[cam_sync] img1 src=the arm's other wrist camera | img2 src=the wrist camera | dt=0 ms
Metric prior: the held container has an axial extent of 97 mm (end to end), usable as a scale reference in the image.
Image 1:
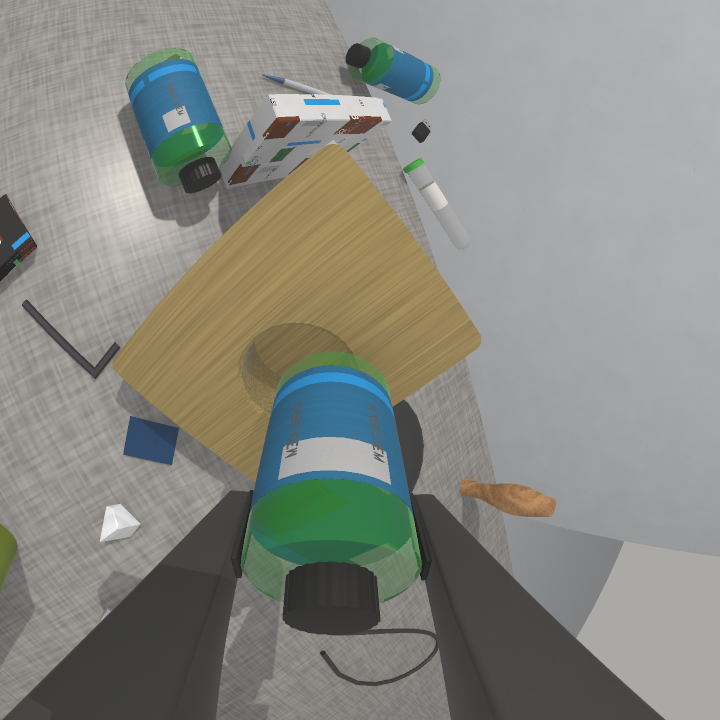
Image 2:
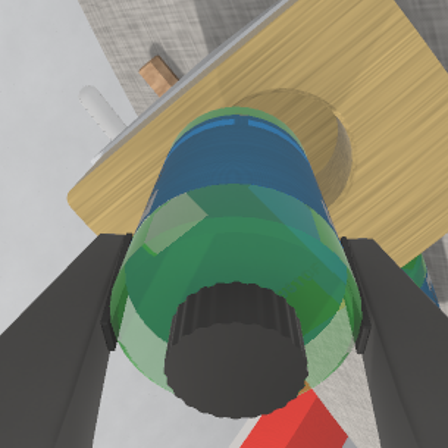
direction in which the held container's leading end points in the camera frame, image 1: [-0.05, -0.50, 0.86]
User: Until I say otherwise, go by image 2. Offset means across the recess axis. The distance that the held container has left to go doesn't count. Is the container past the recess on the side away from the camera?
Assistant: No
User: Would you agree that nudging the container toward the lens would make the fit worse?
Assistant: Yes
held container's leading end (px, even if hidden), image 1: (333, 398)
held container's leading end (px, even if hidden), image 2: (237, 174)
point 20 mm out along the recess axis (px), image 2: (284, 183)
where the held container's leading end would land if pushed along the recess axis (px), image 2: (239, 160)
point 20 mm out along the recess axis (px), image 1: (295, 405)
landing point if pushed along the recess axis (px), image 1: (332, 380)
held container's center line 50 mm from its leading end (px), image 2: (236, 245)
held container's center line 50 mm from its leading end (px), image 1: (331, 487)
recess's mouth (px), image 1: (297, 379)
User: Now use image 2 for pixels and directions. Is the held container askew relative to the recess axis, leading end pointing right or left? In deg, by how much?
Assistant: left, 3°
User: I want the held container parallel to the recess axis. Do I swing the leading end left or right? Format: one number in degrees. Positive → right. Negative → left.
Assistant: +3
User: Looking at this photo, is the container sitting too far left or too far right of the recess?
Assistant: It's sitting too far left.
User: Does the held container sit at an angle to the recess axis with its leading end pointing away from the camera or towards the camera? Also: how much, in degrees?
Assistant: 0°
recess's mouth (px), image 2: (281, 163)
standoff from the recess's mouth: 14 mm
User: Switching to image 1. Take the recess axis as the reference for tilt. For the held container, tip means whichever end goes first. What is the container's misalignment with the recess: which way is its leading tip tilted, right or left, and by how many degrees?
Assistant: Right, 3 degrees
